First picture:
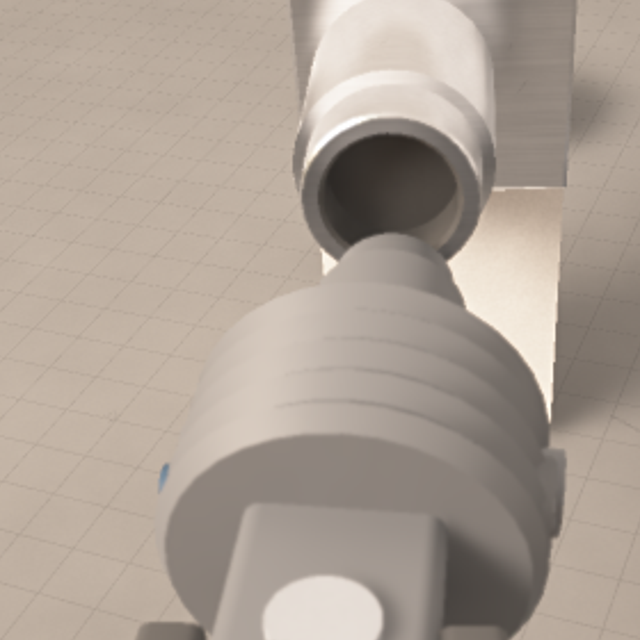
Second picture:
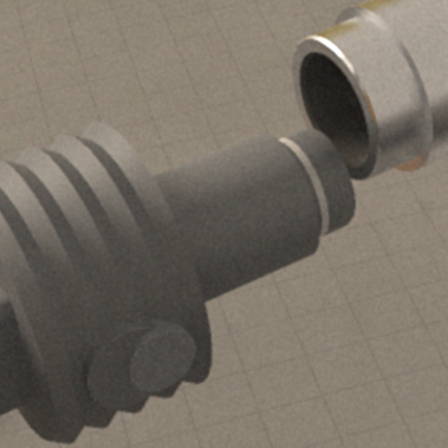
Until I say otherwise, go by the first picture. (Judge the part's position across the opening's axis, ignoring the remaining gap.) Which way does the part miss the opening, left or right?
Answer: right
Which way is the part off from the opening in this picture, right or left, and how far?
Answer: Right, 1.7 mm
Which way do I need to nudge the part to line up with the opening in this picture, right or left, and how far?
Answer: Left, 1.7 mm
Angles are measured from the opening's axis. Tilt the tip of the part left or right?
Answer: Left
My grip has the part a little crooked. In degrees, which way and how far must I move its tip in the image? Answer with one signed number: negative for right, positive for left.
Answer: 2°
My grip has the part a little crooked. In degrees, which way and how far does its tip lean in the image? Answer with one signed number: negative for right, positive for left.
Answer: -2°
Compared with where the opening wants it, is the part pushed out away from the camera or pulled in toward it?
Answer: Pushed out
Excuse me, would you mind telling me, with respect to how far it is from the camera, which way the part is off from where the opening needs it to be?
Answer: Too far from the camera
